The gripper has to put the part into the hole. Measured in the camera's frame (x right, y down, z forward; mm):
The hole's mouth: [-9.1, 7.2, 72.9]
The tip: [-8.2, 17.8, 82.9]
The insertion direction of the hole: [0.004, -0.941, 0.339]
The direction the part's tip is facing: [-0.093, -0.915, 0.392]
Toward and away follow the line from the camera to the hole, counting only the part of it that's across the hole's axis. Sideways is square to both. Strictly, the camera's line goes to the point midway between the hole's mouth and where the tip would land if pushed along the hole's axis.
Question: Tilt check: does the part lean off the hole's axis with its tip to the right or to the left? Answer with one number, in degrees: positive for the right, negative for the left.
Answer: -5.1

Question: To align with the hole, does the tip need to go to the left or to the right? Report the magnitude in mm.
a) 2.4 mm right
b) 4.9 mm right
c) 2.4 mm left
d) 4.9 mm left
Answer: c

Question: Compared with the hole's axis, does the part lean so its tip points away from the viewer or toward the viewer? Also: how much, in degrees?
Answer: 4.0° away

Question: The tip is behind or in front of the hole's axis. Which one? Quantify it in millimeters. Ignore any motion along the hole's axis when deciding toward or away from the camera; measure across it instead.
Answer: 12.8 mm behind
